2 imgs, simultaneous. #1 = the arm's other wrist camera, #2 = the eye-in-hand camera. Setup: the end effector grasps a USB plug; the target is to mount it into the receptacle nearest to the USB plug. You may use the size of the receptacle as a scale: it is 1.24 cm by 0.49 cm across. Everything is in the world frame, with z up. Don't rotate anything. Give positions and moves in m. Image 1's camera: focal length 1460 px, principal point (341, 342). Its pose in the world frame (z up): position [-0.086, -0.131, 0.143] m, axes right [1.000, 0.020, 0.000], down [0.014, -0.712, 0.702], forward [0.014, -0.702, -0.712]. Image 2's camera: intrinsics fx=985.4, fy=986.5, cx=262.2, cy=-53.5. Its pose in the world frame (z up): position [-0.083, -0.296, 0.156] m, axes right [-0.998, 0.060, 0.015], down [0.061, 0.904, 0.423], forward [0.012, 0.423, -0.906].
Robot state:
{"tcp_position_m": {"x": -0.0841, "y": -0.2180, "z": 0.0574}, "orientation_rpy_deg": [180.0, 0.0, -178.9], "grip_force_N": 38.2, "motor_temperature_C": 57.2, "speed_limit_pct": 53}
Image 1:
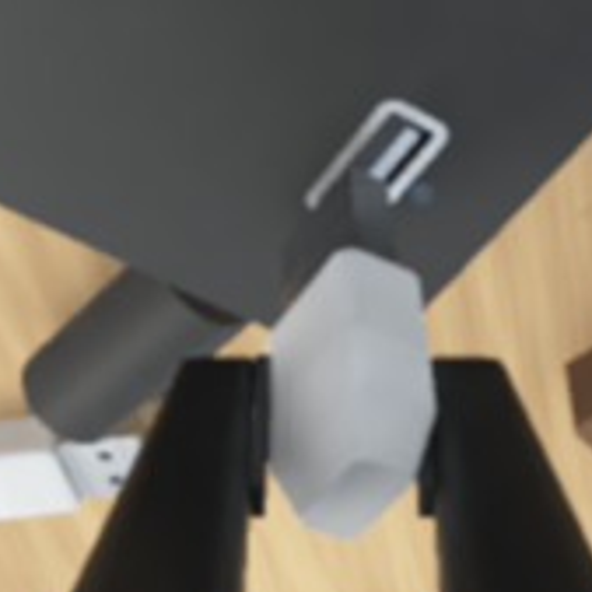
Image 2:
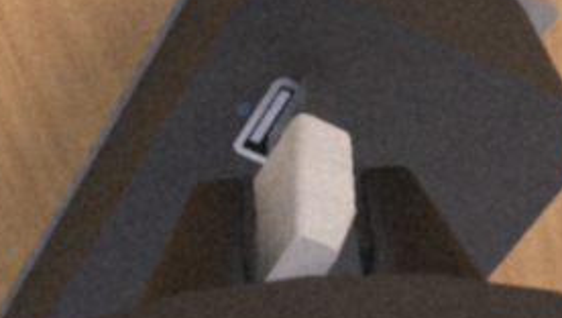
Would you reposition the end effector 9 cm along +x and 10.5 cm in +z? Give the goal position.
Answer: {"x": 0.0059, "y": -0.2180, "z": 0.1624}
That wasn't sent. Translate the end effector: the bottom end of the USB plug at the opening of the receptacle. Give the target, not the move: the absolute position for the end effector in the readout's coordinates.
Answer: {"x": -0.0803, "y": -0.2144, "z": 0.0548}
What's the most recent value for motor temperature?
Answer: 57.2 C
